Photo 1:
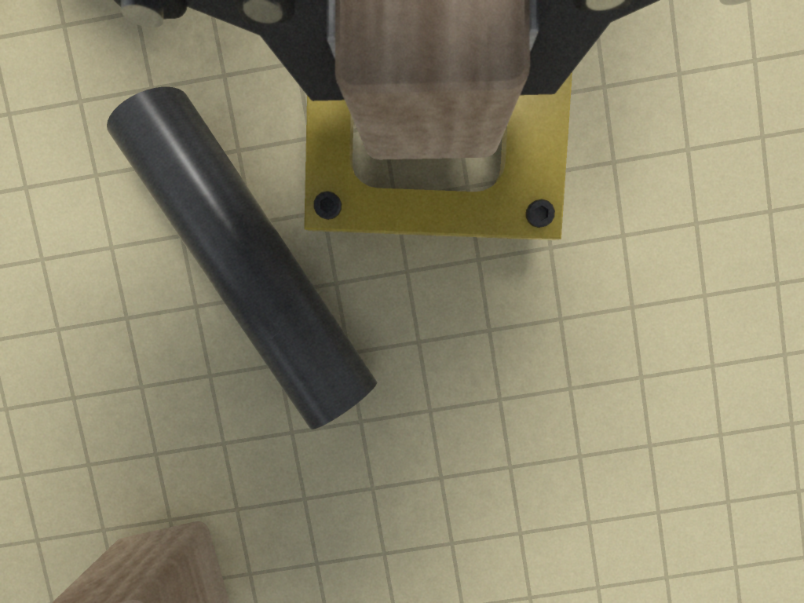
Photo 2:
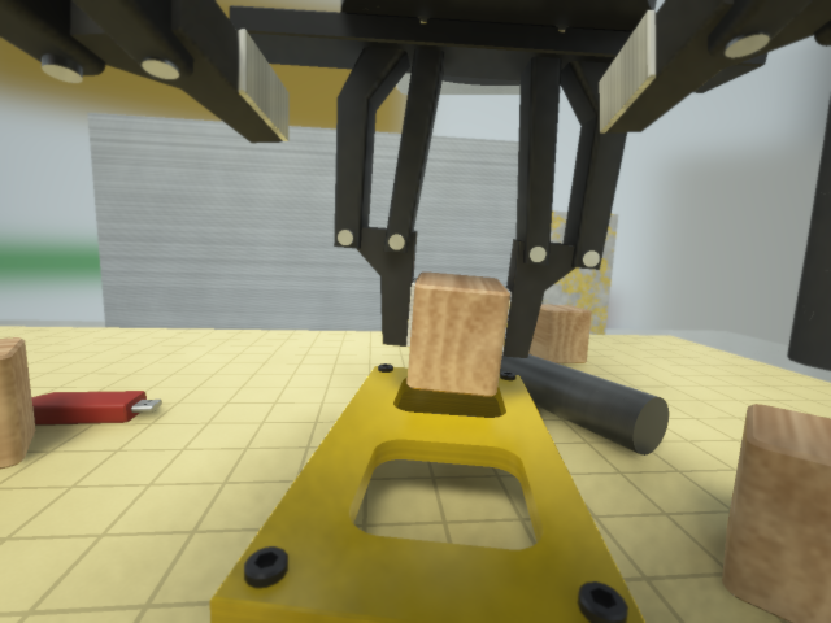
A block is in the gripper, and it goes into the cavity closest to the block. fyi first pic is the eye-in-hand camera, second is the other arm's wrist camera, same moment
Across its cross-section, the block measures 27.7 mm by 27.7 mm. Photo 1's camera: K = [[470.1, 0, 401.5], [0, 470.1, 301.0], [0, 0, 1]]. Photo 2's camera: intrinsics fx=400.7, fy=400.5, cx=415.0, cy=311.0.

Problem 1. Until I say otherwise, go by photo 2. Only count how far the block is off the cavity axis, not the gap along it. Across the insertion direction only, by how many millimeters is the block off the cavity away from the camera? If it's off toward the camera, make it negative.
-1.2 mm
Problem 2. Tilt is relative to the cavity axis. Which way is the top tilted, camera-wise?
Toward the camera.
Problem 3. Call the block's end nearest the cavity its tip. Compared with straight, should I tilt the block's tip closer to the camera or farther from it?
Closer to the camera.
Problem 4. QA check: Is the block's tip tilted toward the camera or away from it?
The tip is tilted 5° away from the camera.
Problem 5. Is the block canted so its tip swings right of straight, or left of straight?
Left
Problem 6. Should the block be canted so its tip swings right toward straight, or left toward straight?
Right
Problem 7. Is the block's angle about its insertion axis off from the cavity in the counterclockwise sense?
Yes.
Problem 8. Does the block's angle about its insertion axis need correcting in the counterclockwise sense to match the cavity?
No.
